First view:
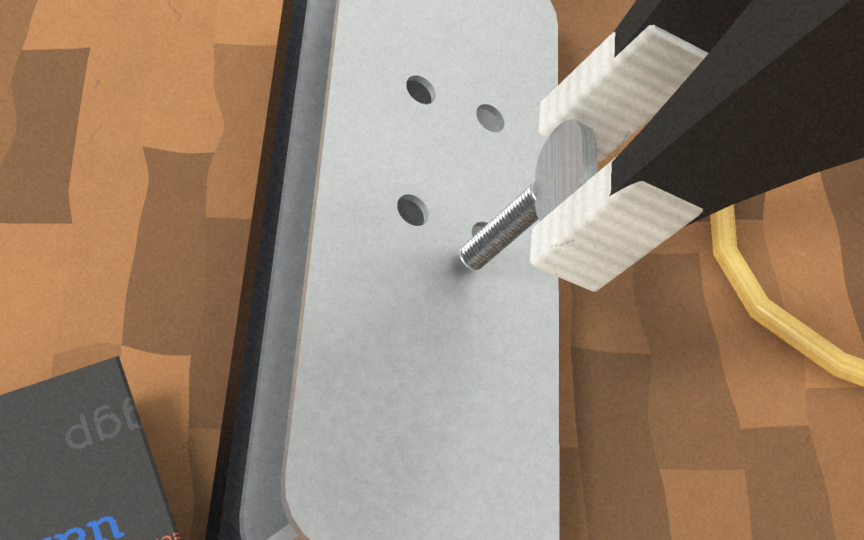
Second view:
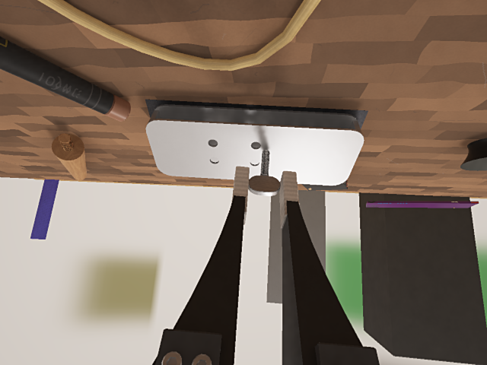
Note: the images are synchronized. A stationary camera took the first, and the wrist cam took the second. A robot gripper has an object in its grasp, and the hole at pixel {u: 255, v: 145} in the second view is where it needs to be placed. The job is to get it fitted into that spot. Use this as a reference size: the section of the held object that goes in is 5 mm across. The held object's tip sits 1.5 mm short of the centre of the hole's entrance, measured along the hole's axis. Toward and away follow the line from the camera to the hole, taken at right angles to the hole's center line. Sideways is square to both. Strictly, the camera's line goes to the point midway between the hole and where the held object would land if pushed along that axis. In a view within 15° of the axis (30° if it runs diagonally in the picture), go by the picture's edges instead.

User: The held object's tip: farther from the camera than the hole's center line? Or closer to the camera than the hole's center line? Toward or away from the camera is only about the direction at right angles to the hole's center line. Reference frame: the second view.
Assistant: Farther

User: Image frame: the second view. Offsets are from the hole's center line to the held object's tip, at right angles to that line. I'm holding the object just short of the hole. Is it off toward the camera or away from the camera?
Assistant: It's off away from the camera.

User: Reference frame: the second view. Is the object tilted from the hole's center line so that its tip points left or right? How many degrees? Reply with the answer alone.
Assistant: Right, 2°

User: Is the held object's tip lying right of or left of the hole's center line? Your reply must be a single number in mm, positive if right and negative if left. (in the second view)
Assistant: +6.3

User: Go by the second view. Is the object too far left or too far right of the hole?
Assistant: right

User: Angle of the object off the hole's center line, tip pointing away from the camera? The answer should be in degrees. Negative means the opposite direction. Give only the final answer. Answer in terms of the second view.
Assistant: +1

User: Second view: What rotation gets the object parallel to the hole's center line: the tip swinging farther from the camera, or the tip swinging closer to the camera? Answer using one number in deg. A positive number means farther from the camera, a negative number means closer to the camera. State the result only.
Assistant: -1
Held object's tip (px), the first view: (471, 257)
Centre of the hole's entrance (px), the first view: (486, 237)
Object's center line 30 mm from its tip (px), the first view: (577, 164)
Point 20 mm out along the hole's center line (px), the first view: (552, 179)
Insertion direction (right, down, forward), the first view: [-0.50, 0.45, 0.74]
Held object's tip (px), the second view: (265, 152)
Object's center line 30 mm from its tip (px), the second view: (263, 189)
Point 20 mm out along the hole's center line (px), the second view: (254, 169)
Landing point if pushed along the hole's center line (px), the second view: (265, 150)
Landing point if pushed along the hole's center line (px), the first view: (466, 261)

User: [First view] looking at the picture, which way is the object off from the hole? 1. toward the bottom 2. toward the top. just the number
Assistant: 1

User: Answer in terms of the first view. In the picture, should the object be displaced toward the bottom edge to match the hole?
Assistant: No
